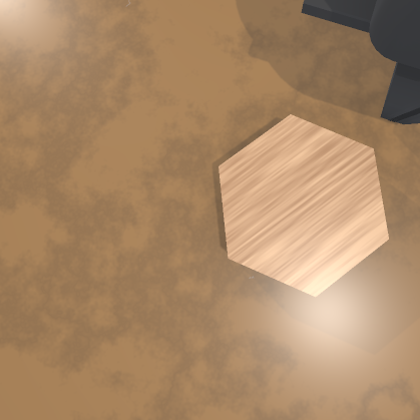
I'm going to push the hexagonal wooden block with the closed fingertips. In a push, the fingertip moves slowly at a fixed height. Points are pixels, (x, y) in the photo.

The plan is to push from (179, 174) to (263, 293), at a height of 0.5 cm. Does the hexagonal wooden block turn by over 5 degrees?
Yes.

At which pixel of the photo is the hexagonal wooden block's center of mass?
(299, 204)

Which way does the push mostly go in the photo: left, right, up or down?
down
